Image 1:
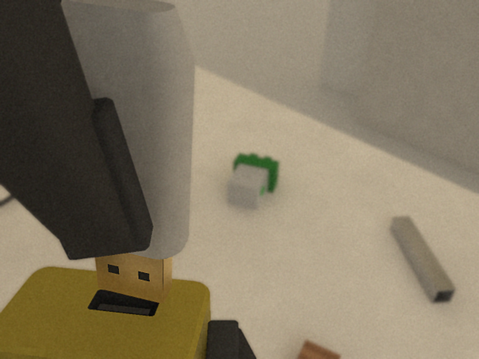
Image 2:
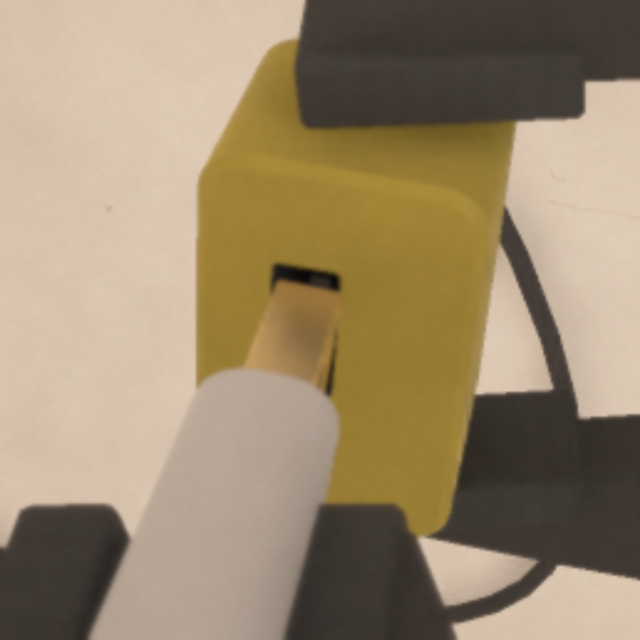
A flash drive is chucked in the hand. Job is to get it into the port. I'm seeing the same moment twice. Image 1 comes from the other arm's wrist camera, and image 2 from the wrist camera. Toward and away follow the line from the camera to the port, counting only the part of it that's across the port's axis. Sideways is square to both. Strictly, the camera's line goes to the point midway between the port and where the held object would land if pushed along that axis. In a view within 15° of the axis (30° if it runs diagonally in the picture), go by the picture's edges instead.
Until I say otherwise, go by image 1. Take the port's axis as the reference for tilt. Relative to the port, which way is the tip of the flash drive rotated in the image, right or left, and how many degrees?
Left, 4 degrees
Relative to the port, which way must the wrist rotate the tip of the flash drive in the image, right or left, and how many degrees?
Right, 4 degrees
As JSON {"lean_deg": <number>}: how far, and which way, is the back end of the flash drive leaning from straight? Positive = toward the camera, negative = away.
{"lean_deg": 4}
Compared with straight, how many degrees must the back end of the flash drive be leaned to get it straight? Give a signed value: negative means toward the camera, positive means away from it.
+4°
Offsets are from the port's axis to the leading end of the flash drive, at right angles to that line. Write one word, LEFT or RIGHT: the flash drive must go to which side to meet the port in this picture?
LEFT
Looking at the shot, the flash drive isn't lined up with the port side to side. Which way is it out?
Right
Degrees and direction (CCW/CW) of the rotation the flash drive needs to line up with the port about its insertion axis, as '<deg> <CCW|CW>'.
4 CCW
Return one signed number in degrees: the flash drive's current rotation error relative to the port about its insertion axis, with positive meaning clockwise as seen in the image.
4
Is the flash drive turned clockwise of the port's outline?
Yes.
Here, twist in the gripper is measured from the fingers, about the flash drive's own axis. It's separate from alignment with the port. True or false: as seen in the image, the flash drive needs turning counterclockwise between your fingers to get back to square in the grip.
True
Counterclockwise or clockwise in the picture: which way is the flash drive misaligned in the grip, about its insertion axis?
clockwise
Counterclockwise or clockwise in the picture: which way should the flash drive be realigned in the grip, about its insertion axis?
counterclockwise
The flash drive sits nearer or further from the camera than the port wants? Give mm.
Nearer, 2 mm.
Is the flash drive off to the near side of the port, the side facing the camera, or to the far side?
near
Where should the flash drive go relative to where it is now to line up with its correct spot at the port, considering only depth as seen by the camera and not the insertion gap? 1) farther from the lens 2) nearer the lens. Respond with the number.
1
